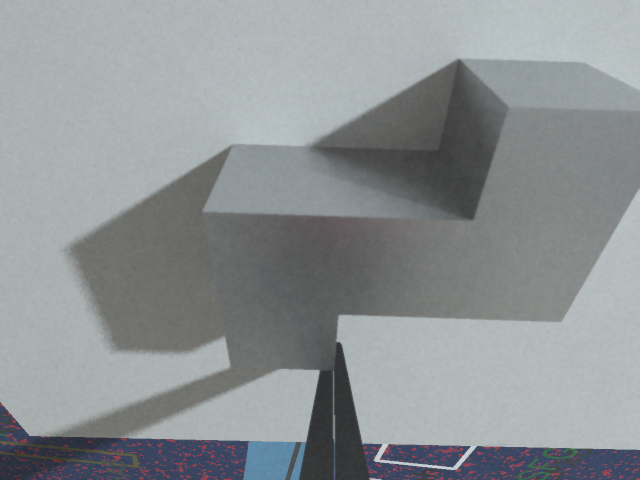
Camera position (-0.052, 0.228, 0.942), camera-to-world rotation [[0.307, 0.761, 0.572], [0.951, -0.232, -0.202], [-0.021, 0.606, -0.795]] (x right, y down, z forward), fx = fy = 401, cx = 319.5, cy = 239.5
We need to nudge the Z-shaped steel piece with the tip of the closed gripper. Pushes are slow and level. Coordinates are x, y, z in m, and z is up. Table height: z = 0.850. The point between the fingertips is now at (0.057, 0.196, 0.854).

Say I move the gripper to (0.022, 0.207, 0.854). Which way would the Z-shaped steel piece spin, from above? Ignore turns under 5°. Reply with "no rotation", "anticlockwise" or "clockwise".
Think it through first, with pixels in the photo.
The push goes from (333, 346) to (334, 266).
In the photo, it goes mostly up.
The center of mass is at (390, 229). Projected to the push's height, it's at (385, 204).
The push's line passes left of the center of mass.
Pushing up, left of the center of mass, turns it clockwise.
Answer: clockwise

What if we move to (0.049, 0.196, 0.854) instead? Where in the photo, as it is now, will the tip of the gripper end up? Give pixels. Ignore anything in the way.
(326, 333)

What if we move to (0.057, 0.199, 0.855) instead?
(343, 346)
